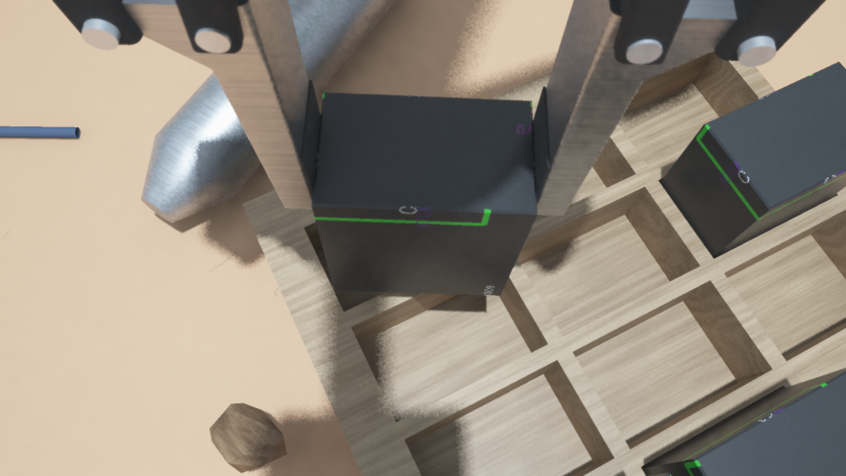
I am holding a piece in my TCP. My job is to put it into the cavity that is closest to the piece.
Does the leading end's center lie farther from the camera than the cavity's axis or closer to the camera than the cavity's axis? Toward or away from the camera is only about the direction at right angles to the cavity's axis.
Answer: Closer
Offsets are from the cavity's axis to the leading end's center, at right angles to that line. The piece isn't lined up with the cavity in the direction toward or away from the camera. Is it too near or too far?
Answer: Too near
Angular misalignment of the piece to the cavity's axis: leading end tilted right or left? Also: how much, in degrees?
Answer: Left, 1.1 deg
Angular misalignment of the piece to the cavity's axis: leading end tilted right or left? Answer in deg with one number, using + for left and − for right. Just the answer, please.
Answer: 1.1
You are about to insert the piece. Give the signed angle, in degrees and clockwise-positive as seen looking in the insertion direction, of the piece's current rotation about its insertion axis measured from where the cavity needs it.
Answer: +28.2°
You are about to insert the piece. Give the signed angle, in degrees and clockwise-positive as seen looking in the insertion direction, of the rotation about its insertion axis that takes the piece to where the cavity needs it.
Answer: -28.2°
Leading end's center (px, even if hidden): [418, 247]
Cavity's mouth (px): [396, 235]
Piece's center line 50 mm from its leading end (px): [425, 159]
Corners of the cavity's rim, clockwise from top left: [303, 227], [444, 165], [489, 243], [343, 312]
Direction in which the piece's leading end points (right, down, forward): [-0.04, 0.39, 0.92]
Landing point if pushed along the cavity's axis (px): [418, 254]
